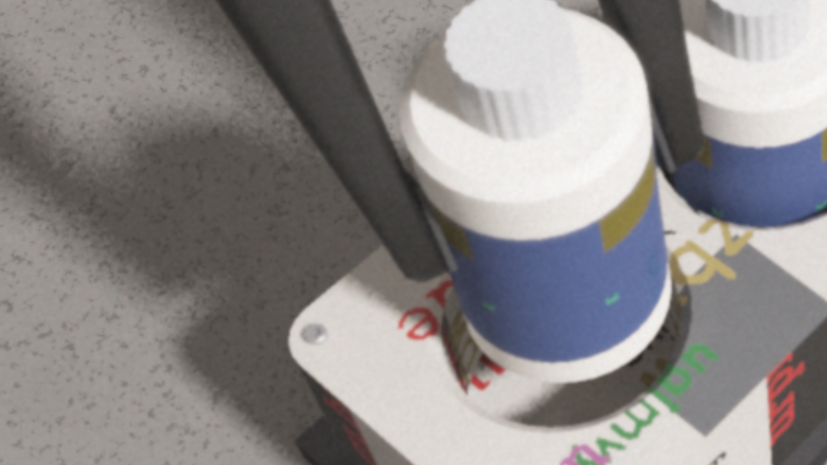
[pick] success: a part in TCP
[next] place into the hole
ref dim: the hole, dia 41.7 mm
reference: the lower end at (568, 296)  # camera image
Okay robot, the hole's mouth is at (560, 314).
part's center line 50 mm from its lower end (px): (529, 127)
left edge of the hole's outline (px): (440, 344)
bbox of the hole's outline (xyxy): [438, 215, 679, 421]
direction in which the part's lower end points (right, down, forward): [-0.03, 0.53, 0.84]
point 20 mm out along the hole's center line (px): (544, 252)
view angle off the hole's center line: 31.8°
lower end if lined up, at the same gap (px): (558, 309)
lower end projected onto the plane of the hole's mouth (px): (569, 301)
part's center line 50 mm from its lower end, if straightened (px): (526, 121)
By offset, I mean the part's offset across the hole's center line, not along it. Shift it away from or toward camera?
Toward
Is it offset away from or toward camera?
Away
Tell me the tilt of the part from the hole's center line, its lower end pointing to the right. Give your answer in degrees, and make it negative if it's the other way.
-0.3
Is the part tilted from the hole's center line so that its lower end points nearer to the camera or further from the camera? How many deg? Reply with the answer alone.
further, 1.4°
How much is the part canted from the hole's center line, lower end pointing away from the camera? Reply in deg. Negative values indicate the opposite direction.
1.4
